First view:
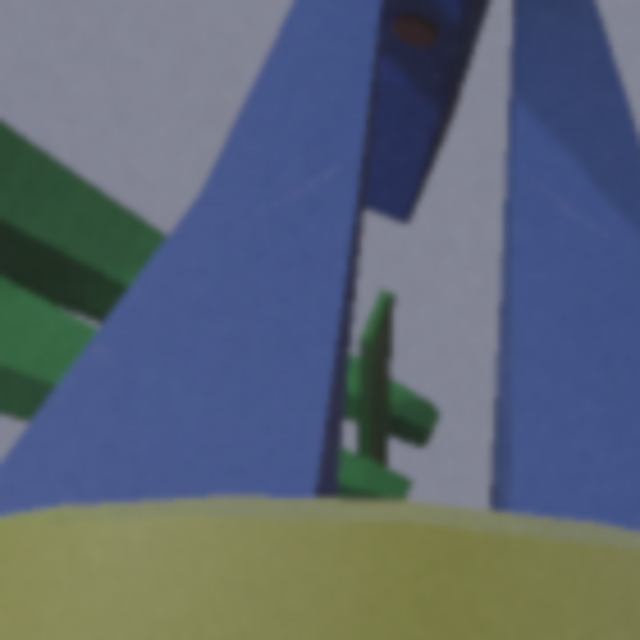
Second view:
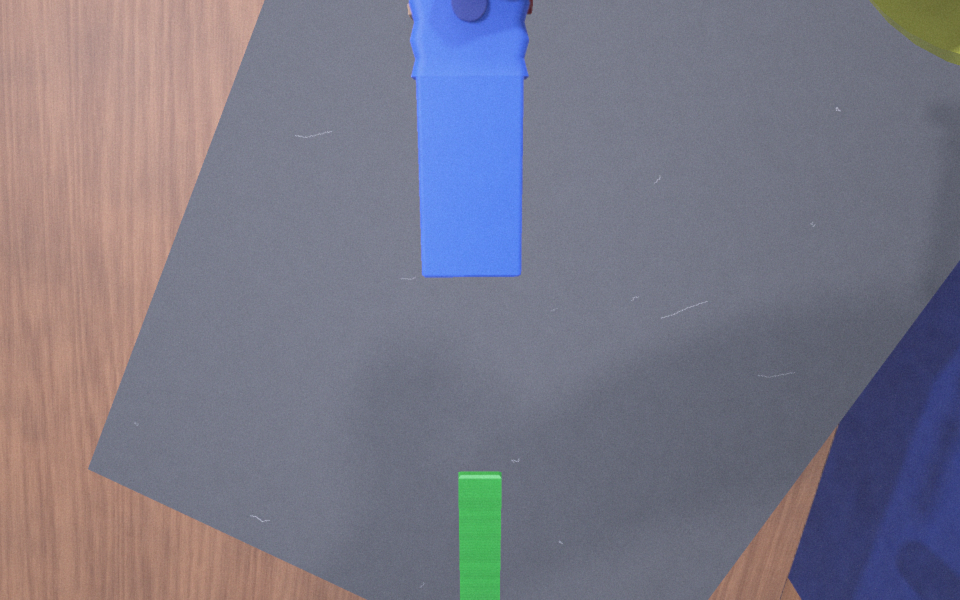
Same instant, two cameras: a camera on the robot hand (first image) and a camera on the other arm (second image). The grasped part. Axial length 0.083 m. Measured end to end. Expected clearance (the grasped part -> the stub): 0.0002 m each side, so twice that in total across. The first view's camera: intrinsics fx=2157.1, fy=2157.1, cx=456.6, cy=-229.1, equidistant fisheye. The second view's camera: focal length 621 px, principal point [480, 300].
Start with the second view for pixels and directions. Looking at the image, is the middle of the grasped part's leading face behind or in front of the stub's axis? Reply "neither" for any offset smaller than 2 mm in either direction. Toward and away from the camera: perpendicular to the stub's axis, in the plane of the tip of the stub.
neither
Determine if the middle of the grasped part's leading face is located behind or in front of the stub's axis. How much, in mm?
1 mm behind
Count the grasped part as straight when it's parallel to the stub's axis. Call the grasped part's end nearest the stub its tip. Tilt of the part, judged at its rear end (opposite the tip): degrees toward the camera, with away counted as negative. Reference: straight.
-7°
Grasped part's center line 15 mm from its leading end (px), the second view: [470, 144]
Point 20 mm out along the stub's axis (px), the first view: [379, 216]
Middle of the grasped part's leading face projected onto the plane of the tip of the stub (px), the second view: [472, 470]
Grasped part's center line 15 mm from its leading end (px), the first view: [417, 66]
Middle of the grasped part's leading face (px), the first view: [393, 155]
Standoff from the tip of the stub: 30 mm
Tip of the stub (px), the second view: [480, 473]
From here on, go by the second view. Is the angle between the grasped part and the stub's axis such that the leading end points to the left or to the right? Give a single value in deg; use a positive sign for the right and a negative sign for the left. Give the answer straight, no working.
0
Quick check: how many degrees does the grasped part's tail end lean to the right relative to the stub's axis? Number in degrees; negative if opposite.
0
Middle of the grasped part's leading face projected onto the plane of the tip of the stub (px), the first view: [387, 308]
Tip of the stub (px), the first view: [376, 315]
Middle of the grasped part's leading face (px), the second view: [471, 270]
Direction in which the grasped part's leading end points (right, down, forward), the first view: [-0.15, 0.61, 0.78]
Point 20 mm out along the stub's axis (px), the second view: [480, 343]
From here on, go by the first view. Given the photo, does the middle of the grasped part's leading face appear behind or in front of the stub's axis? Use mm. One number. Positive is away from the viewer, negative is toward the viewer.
1
